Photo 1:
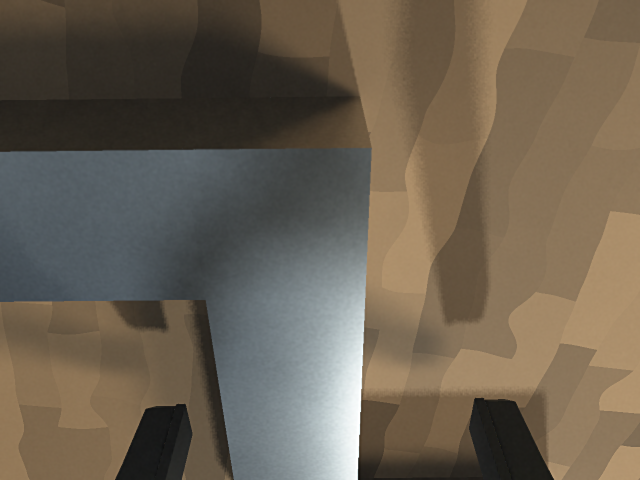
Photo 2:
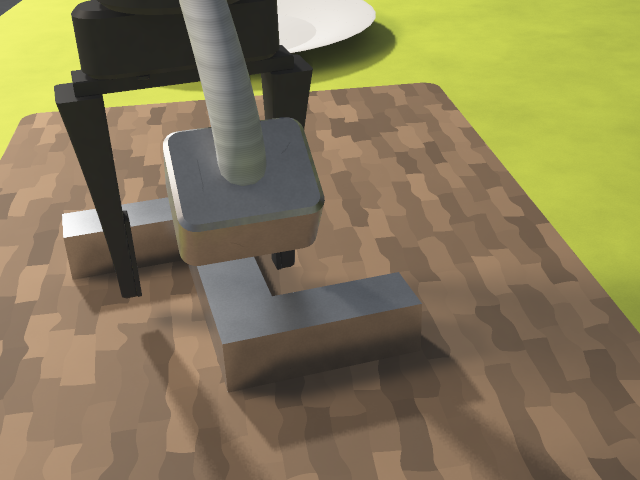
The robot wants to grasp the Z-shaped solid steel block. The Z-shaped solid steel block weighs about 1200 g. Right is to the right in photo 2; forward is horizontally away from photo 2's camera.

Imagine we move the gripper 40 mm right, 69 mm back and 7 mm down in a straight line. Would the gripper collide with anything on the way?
Yes.
